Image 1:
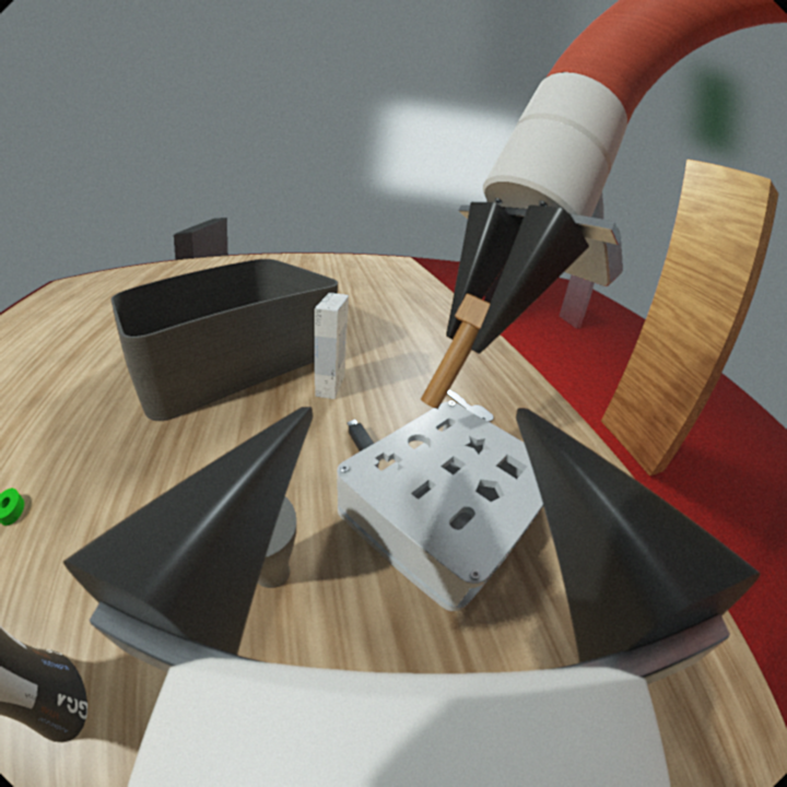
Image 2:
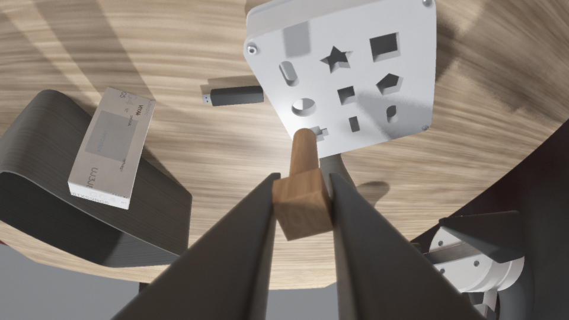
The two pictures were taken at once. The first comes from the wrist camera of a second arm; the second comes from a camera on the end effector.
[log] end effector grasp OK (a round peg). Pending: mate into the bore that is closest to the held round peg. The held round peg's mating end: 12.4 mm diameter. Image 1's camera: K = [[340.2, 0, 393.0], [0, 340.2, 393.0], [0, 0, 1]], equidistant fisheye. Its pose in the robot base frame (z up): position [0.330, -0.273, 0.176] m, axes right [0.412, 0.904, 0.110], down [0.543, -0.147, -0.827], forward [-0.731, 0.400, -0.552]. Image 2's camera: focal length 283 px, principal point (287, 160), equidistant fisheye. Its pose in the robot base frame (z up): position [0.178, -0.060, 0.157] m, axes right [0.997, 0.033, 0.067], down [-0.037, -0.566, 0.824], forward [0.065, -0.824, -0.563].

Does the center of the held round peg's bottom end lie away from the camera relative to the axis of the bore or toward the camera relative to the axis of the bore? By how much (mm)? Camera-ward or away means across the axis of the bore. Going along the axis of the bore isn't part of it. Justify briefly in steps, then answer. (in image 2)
Image 2: leading end at (304, 138), bore at (304, 107)
Image 1: leading end at (429, 404), bore at (419, 442)
Let g be the gap along the axis, d the offset away from image 2's camera, and s the offset to the right in image 2
s ≈ -2.4 mm
In image 2 it looks 16.2 mm out along the axis: 0.71 g + 0.7 d + 0.01 s = 16.2
In image 1 it looks 22.8 mm out along the axis: 0.76 g - 0.47 d - 0.46 s = 22.8
Solving: g = 26.4 mm, d = -3.6 mm
Answer: 3.6 mm toward
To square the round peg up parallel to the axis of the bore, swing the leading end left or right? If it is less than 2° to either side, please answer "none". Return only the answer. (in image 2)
Left
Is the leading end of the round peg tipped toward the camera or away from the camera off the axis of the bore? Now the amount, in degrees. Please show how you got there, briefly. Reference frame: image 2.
If it were straight, the round peg would be seen about 52° from end-on
It's seen about 23° from end-on
Its tail end leans 52 - 23 = 29° toward the camera, so its leading end points away from the camera
Answer: 29° away
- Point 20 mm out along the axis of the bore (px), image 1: (425, 416)
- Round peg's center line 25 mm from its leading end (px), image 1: (450, 366)
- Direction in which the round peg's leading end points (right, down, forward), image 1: [-0.47, 0.86, 0.20]
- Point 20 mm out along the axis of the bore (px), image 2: (308, 133)
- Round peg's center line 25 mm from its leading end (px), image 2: (304, 160)
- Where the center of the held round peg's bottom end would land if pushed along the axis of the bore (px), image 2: (299, 103)
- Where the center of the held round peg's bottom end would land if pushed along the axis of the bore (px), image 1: (422, 438)
